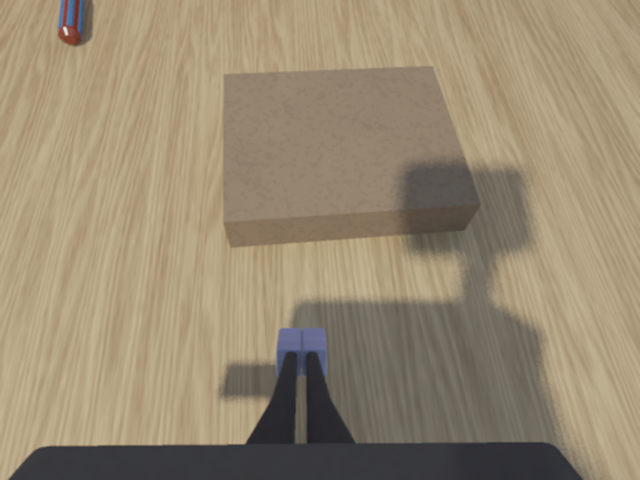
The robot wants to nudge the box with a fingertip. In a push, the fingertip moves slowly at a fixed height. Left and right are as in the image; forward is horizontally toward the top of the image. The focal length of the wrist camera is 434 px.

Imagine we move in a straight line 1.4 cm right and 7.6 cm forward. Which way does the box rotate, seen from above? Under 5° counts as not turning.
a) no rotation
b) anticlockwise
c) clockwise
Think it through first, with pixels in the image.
The push goes from [301, 340] to [334, 183].
In the image, it goes mostly up.
The center of mass is at [339, 149]. Projected to the push's height, it's at [340, 143].
The push's line passes through the center of mass.
Pushing up, through the center of mass, slides it with almost no turn.
Answer: a
